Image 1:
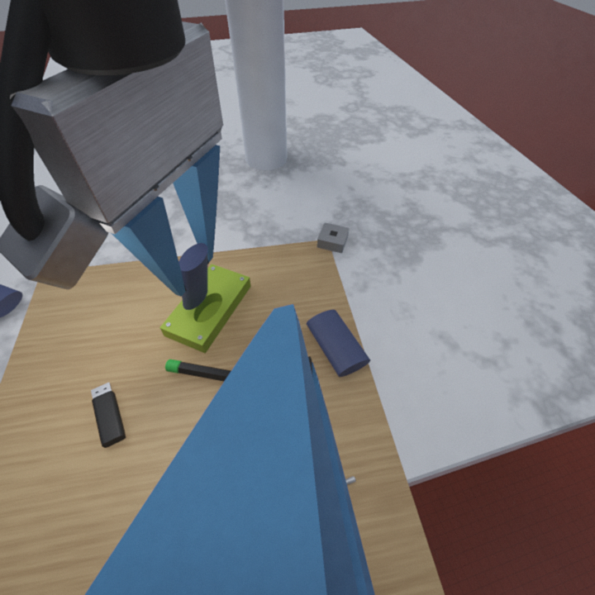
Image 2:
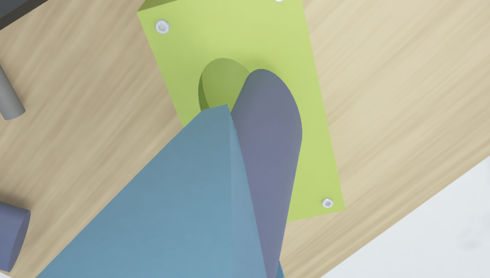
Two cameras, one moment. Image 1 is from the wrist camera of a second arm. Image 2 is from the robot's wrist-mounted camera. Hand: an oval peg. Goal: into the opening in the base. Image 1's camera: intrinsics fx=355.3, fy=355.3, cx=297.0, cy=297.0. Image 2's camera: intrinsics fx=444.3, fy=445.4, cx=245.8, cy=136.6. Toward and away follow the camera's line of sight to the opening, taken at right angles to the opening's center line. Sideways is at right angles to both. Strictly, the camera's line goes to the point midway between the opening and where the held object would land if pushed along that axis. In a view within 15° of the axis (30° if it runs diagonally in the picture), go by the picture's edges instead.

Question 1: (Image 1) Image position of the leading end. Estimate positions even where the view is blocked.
(195, 296)
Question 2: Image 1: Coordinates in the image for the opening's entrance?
(208, 307)
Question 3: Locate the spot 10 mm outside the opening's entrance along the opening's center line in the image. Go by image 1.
(206, 300)
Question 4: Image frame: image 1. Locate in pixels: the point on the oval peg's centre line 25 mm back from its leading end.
(194, 280)
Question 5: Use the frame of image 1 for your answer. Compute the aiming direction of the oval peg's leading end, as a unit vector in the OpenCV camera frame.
[-0.21, 0.53, 0.82]
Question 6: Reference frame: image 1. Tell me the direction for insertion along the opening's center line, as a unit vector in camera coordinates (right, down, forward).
[-0.01, 0.62, 0.79]
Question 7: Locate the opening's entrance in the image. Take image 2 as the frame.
(234, 111)
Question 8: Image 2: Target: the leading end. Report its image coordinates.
(272, 118)
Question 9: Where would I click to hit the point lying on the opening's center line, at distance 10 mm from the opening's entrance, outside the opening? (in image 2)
(234, 128)
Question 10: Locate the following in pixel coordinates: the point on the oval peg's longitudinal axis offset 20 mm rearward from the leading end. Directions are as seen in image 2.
(259, 161)
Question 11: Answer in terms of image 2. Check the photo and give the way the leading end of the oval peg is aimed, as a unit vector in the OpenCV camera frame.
[0.21, -0.56, 0.80]
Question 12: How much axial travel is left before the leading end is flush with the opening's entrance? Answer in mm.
9.5 mm
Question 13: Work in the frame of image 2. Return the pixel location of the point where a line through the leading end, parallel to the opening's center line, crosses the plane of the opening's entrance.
(270, 103)
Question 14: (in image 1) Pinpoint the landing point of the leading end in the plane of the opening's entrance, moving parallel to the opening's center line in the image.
(197, 303)
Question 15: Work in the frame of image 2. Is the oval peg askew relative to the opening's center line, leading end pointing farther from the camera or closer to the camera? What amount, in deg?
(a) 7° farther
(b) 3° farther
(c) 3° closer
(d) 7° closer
c
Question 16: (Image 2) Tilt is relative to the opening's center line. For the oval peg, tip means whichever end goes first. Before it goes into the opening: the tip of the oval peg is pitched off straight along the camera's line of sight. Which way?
Toward the lens
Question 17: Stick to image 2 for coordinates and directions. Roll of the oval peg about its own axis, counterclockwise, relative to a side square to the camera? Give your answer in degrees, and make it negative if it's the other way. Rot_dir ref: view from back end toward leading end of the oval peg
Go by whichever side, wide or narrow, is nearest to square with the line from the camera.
28
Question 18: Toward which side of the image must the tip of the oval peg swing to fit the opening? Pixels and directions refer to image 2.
Left
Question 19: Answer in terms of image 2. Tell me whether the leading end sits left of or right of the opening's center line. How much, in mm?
11.0 mm right
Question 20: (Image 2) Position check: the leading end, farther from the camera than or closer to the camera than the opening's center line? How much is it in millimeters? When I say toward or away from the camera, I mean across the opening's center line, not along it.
2.5 mm closer
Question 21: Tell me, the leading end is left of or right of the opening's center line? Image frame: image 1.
left
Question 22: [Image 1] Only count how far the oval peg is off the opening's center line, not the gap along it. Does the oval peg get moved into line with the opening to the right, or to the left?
right
